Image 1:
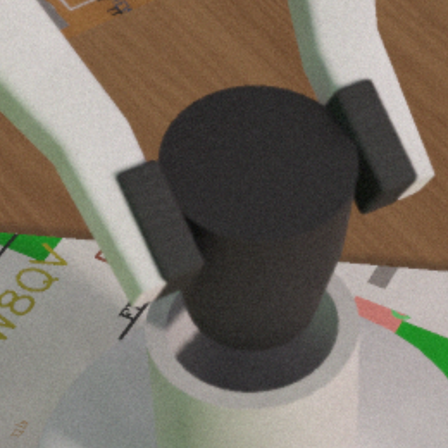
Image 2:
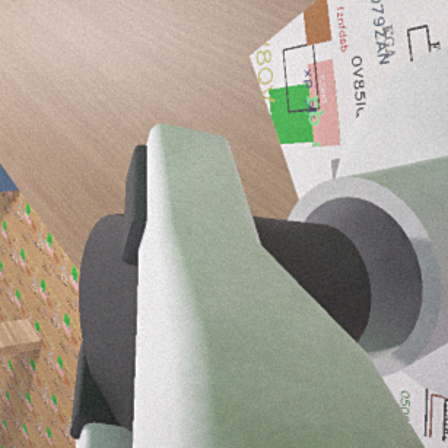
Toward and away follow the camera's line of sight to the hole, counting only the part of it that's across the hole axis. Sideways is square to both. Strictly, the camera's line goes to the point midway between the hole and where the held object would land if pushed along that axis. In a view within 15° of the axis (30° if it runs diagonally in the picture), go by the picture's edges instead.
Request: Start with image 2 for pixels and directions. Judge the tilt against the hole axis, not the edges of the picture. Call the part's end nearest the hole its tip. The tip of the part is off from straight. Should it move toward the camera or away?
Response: away
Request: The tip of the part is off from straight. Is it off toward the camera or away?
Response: toward
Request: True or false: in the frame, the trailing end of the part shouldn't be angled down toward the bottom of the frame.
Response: False
